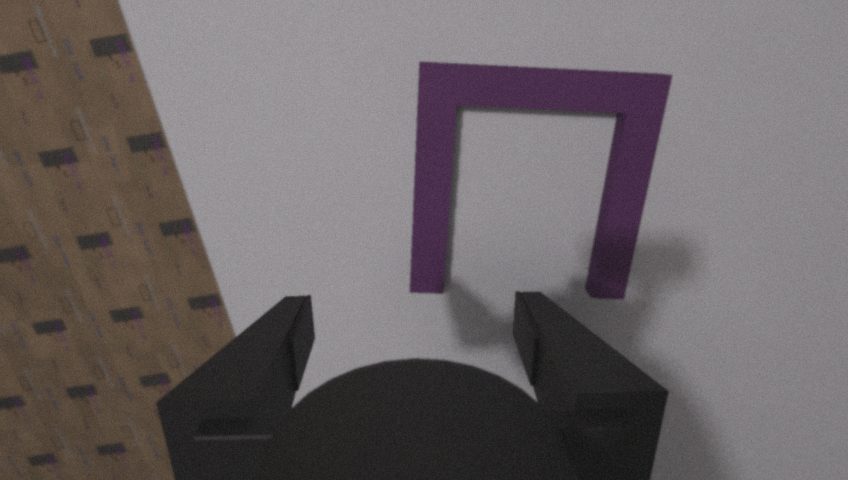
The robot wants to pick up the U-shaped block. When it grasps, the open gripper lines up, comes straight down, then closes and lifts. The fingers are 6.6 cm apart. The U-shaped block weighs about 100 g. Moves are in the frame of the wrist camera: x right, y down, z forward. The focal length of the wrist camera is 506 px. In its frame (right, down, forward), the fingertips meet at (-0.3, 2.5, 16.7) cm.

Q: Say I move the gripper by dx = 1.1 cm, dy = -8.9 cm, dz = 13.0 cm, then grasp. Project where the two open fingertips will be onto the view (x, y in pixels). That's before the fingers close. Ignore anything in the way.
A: (380, 130) and (493, 129)

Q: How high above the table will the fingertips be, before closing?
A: 0.7 cm

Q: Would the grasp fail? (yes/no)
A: no

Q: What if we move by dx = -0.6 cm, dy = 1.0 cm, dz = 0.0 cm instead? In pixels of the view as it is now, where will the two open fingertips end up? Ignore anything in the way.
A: (295, 345) and (496, 341)

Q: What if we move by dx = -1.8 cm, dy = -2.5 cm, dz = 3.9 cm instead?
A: (289, 241) and (452, 238)

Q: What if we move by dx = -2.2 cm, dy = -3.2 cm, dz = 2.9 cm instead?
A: (273, 223) and (443, 220)
